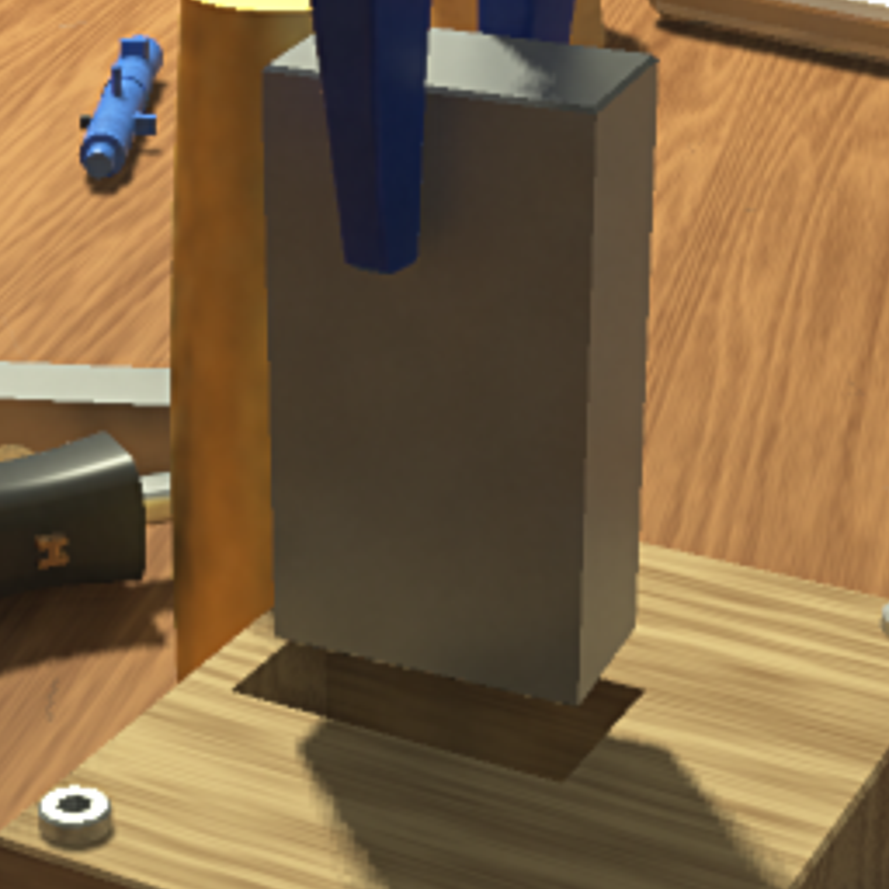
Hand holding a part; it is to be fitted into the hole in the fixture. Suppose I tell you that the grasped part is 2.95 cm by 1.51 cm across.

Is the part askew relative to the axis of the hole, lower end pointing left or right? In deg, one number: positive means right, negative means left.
1

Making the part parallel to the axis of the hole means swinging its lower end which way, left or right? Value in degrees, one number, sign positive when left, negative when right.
1

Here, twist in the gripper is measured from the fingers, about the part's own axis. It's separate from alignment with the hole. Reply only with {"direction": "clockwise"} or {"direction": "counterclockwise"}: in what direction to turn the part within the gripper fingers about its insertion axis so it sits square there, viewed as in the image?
{"direction": "clockwise"}

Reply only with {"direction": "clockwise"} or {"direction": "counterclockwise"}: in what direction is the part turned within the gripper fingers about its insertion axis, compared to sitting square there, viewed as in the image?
{"direction": "counterclockwise"}

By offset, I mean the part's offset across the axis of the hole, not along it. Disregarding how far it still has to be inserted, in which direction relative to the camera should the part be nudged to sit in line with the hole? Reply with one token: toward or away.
away

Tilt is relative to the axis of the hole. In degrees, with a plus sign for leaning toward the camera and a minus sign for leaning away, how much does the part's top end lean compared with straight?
+2°

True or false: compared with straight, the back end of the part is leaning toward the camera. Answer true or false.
true

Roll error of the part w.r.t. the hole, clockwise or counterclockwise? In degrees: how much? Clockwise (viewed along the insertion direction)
counterclockwise, 3 degrees

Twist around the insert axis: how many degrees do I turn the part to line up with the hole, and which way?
3°, clockwise

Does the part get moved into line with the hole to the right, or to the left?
left

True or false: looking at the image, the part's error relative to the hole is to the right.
True

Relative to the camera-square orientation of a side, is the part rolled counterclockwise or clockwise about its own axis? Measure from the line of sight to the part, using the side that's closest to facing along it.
clockwise
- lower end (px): (455, 636)
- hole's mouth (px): (437, 690)
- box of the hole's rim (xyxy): [229, 608, 646, 783]
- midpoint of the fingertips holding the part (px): (449, 233)
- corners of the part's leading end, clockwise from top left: (345, 572), (629, 633), (575, 707), (281, 639)
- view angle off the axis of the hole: 61 degrees
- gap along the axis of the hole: 7.7 mm
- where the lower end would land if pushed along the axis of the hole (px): (452, 709)
